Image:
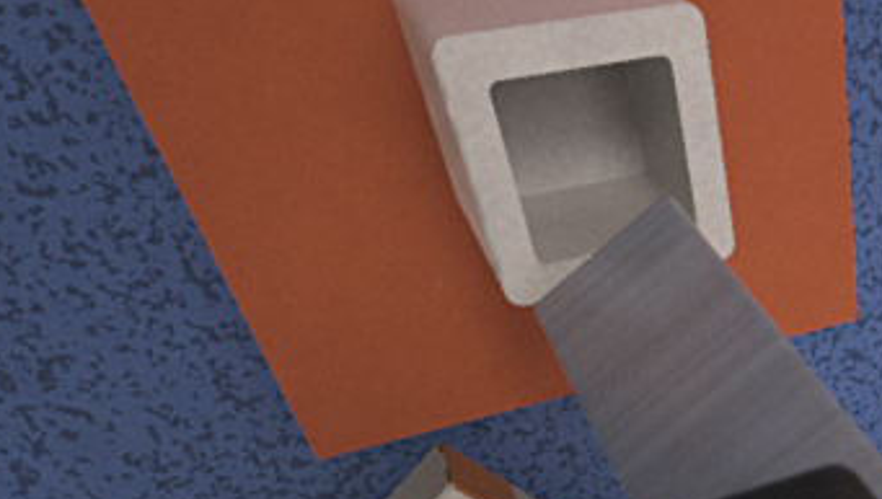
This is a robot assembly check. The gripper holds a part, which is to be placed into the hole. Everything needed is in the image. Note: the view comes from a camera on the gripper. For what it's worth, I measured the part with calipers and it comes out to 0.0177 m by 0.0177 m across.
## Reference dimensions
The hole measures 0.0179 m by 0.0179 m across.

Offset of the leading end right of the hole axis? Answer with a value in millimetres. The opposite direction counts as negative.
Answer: 0.4

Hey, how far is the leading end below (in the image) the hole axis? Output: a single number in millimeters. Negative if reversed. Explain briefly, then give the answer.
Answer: Leading end at (652, 309), hole at (602, 163)
Gap along the axis ≈ 9.3 mm
Pushed straight in, it lands at (627, 274)
Its miss has a component of 113.6 px down in the image
Scale that way ≈ 9.54 px/mm
Offset = 113.6 / 9.54 = 11.9 mm
So: 11.9

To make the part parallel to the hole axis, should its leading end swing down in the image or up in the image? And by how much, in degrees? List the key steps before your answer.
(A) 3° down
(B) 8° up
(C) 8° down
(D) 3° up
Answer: Leading end at (652, 309)
20 mm back along its center line: (717, 408)
If it were straight, that would be at (717, 399)
The difference has a component of 8.9 px down in the image
At about 9.55 px/mm, that's 8.9 / 9.55 = 0.9 mm
Its rear end leans asin(0.9 / 20) = 3° that way, so its leading end points up in the image
So: A

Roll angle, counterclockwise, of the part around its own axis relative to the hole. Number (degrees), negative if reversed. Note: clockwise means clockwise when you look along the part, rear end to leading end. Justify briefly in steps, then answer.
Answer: Across its leading end, its midline runs from (593, 358) to (711, 259)
Matched to the hole, that would run from (575, 327) to (725, 291)
So it's rolled about 29° counterclockwise
So: 29

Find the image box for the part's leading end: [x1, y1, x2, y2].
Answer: [539, 199, 753, 405]
